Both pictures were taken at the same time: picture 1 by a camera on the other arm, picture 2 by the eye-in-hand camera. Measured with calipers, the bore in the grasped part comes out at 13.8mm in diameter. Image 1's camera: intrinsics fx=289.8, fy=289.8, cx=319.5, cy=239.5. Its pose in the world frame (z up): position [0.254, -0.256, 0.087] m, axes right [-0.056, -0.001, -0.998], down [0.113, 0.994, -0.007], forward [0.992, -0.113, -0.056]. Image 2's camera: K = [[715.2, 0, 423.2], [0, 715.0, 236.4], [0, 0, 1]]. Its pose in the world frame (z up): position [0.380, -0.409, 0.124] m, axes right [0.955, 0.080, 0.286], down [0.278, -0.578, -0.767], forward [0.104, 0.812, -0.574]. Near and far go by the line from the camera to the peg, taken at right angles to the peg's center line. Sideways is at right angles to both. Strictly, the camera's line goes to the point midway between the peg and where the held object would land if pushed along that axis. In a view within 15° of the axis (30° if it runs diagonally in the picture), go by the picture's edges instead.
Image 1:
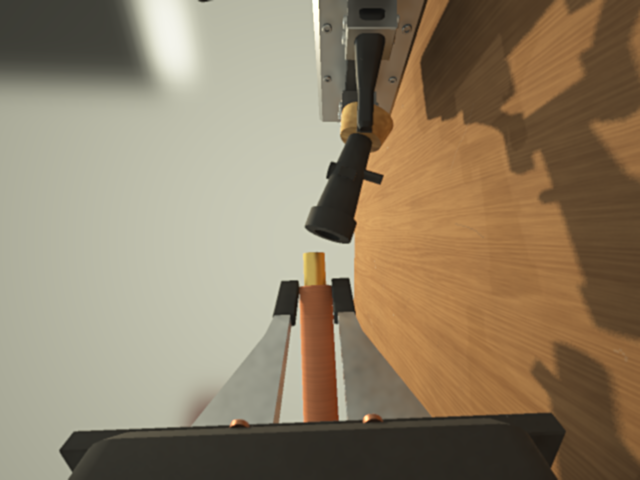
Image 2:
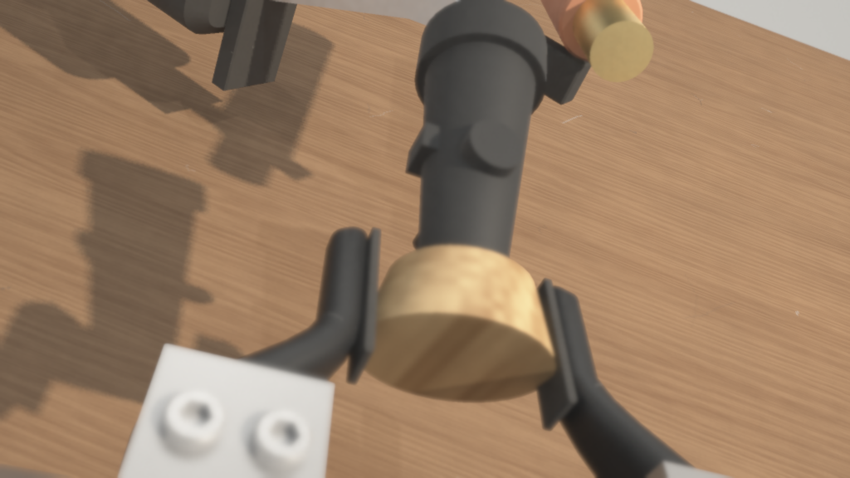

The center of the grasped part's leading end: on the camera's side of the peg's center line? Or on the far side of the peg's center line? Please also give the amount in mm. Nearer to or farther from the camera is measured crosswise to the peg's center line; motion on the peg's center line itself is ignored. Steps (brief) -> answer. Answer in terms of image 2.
Image 2: leading end at (483,49), peg at (621,52)
Image 1: leading end at (327,235), peg at (313,253)
Let g be the gap along the axis, d the offset away from image 2's camera, and s the offset to the right in image 2
s ≈ -23.6 mm
In image 2 it looks -16.2 mm out along the axis: 0.43 g + 0.89 d + 0.16 s = -16.2
In image 1 it looks 8.8 mm out along the axis: 0.99 g - 0.11 d - 0.1 s = 8.8
Solving: g = 4.7 mm, d = -16.2 mm
So: 16.2 mm to the camera's side

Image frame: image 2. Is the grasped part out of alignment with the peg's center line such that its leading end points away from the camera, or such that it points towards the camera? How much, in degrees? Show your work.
Leading end at (483,49)
50 mm back along its center line: (462,265)
If it were straight, that would be at (514,177)
The difference has a component of 70.3 px away from the camera
At about 5.84 px/mm, that's 70.3 / 5.84 = 12.0 mm
Its back end leans asin(12.0 / 50) = 14° that way, so its leading end points towards the camera
So: 14° towards

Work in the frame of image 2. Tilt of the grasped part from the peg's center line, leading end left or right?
Right
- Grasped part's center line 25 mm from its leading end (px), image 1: (343,190)
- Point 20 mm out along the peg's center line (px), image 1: (312,220)
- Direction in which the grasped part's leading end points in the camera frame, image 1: [-0.33, 0.93, -0.18]
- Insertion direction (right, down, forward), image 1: [0.05, 0.98, -0.20]
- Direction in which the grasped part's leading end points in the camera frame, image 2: [0.11, -0.81, 0.57]
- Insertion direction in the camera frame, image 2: [-0.02, -0.57, 0.82]
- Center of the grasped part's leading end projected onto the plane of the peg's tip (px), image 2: (481,41)
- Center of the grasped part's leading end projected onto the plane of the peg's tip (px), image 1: (327,244)

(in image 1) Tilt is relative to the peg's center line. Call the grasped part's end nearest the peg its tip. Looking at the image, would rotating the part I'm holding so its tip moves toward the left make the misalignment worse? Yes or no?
Yes
